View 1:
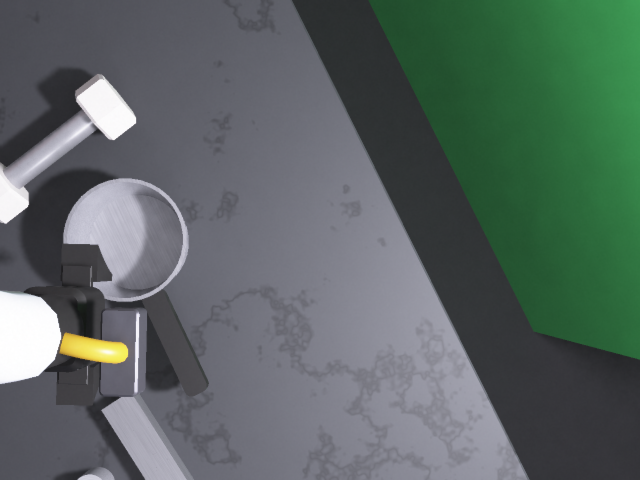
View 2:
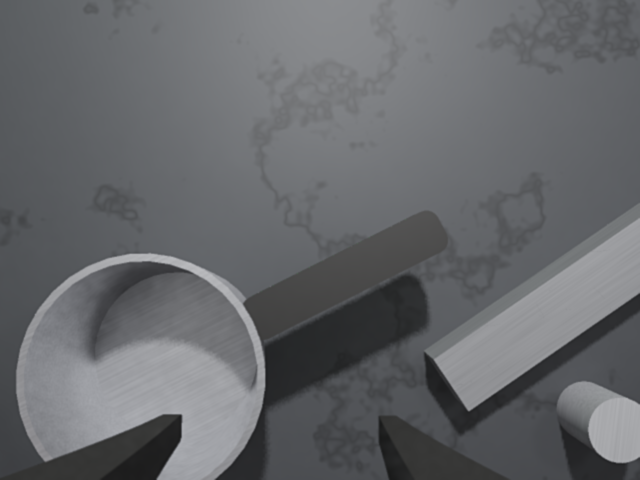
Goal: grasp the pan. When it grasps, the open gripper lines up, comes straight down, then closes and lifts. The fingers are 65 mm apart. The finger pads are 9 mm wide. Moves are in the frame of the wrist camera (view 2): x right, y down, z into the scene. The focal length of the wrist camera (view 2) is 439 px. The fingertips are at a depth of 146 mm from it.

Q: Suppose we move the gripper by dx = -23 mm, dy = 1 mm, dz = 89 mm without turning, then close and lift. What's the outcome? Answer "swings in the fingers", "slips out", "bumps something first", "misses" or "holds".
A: holds

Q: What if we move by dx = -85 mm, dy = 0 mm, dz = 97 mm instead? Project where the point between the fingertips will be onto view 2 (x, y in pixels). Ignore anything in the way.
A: (142, 352)

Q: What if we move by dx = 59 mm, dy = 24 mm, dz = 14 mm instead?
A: (444, 476)

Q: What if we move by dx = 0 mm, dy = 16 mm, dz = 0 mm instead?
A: (280, 475)

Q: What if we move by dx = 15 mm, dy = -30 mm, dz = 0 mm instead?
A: (326, 337)

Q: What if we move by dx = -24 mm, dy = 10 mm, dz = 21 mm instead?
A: (223, 430)
